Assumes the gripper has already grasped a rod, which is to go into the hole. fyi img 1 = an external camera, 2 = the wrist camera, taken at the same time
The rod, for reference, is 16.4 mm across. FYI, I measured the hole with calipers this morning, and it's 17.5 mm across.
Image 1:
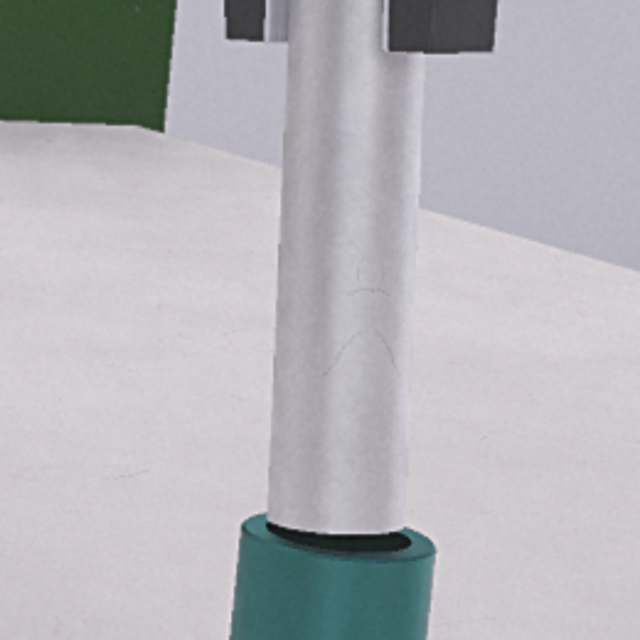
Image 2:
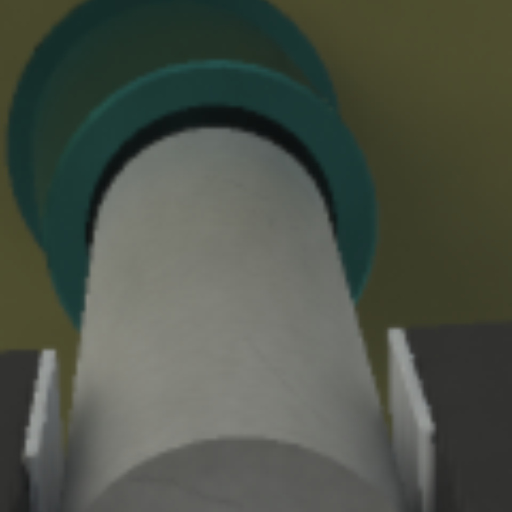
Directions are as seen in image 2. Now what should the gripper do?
Tilt the rod's tail end 4 degrees to the right, pivoting on its leading end. Shift the rod 0.8 mm toward the top of the picture. Then guide it straight in.
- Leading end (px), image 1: (335, 521)
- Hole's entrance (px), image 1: (338, 533)
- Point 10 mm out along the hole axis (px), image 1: (347, 450)
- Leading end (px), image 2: (212, 246)
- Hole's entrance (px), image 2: (211, 230)
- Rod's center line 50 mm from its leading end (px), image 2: (225, 442)
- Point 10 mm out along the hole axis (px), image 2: (224, 260)
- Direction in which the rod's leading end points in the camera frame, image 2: [0.05, -0.33, 0.94]
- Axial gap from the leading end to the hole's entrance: 1.6 mm
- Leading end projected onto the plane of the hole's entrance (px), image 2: (210, 241)
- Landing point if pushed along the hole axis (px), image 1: (334, 534)
